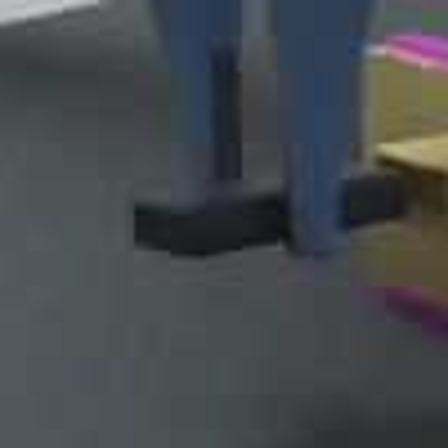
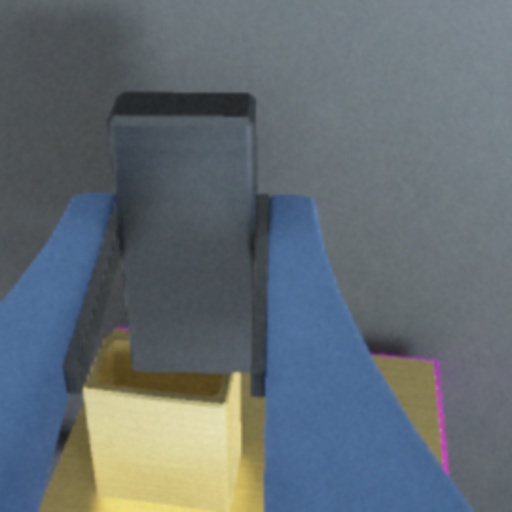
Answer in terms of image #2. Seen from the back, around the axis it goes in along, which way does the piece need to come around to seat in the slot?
Clockwise

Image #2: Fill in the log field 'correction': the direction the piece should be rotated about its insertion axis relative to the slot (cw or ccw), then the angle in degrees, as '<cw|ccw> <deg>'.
cw 7

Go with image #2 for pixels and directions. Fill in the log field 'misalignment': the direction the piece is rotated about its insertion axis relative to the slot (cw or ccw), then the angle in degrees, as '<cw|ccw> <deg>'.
ccw 7

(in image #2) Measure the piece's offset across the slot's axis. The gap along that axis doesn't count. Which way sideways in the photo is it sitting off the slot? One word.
right

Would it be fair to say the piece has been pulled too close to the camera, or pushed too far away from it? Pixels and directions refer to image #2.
pulled

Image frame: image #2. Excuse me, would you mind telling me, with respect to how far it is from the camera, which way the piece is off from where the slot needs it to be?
Too near the camera
